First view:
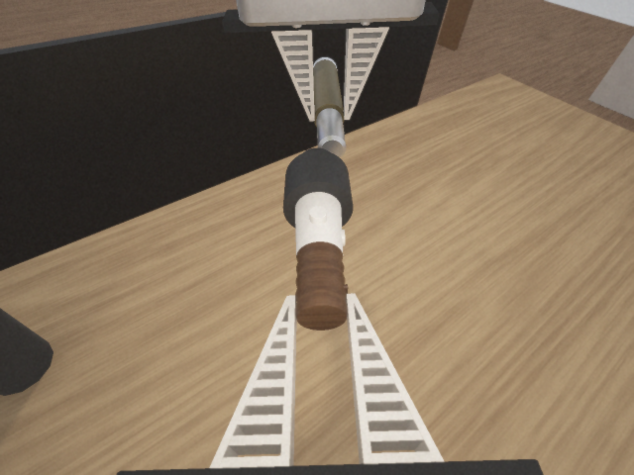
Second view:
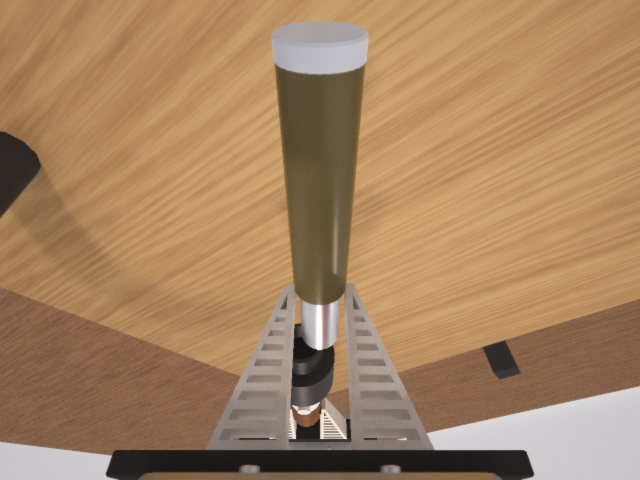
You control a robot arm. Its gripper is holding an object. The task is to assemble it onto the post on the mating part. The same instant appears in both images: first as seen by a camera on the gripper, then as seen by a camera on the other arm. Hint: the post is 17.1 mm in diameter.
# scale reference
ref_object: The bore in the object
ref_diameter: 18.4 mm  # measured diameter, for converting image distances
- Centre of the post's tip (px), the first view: (332, 150)
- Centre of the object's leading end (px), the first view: (316, 164)
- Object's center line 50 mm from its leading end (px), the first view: (318, 225)
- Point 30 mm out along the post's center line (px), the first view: (335, 180)
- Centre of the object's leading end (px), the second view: (301, 342)
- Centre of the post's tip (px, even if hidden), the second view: (319, 334)
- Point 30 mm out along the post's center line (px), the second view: (319, 363)
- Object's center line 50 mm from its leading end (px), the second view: (304, 383)
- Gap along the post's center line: 10.8 mm
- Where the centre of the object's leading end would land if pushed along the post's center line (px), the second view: (300, 330)
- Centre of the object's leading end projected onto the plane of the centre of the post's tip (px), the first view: (316, 154)
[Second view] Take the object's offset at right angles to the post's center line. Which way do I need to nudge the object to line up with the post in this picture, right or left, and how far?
Right, 9.3 mm
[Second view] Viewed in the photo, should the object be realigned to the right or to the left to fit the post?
Right
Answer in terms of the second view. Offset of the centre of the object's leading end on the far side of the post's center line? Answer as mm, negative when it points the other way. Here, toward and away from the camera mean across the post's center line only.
2.8
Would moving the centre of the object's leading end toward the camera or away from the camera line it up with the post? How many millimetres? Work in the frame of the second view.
Toward, 2.8 mm
